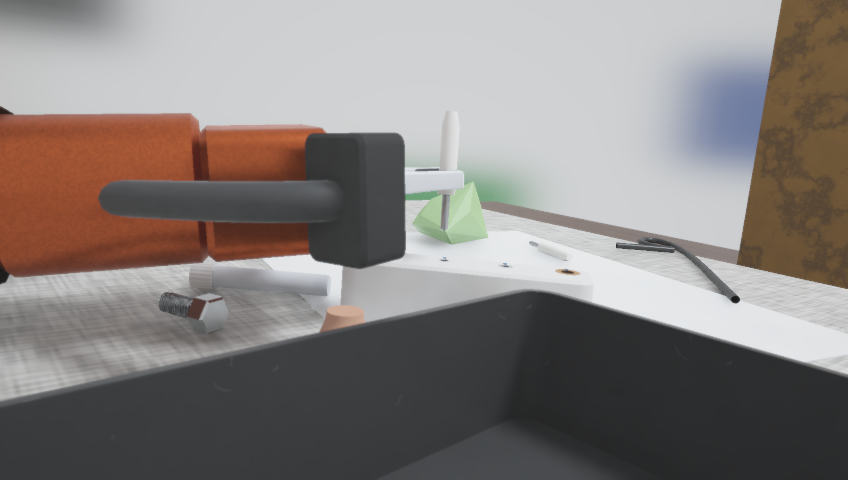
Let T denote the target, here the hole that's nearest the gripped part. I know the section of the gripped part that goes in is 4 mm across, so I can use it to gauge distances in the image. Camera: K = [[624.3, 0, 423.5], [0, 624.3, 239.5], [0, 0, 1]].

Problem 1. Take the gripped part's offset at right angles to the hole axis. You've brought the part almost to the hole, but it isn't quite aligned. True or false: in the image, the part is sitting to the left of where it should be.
True
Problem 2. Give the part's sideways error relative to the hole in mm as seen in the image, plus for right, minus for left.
-1.3 mm
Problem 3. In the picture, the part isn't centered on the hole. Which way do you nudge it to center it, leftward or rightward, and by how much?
Rightward, 1.3 mm
